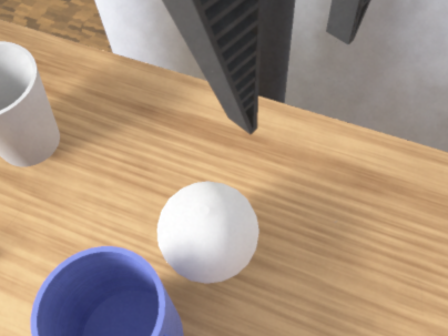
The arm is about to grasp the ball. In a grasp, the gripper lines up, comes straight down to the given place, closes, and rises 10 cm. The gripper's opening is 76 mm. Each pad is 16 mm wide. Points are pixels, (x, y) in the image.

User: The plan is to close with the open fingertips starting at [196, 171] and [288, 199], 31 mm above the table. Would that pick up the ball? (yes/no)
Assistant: no
